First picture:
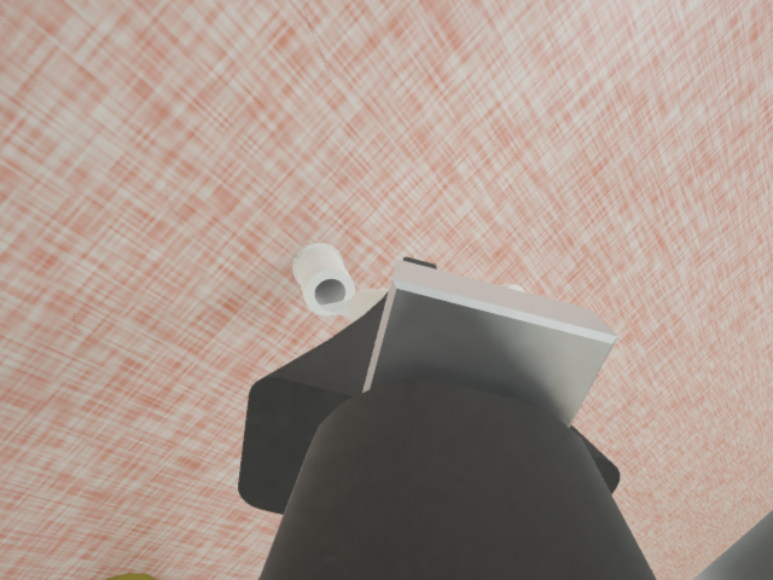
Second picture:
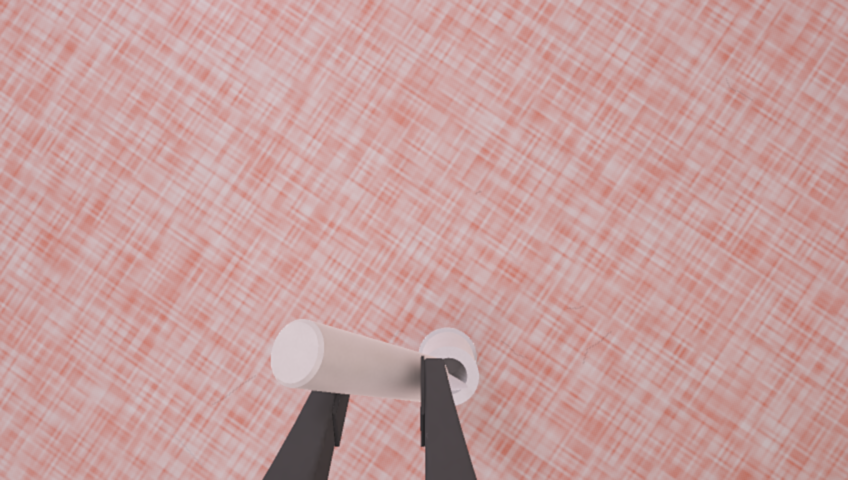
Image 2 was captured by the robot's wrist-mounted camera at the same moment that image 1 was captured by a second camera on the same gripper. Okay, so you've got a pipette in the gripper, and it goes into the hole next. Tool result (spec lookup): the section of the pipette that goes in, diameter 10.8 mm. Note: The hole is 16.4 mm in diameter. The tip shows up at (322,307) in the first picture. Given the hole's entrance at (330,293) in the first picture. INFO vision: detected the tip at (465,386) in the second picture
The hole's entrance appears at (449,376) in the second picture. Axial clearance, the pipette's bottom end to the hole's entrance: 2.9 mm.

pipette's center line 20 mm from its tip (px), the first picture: (343,308)
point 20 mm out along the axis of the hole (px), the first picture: (338,310)
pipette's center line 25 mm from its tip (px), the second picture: (441,381)
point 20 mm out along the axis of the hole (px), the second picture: (450,389)
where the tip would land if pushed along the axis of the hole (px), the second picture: (464,384)
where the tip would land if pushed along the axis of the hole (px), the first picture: (321,305)
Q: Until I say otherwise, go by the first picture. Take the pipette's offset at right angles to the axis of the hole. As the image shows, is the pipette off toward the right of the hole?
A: No
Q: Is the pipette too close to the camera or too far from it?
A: Too far
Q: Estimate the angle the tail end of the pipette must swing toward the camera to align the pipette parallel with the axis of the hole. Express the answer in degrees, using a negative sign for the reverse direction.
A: -15
